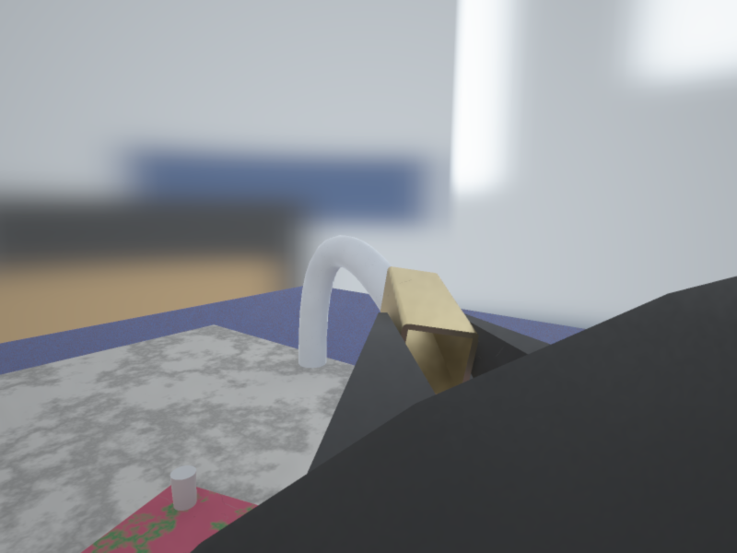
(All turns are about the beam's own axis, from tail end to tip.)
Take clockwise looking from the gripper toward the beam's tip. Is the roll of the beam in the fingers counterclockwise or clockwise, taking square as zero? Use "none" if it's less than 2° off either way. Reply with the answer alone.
clockwise
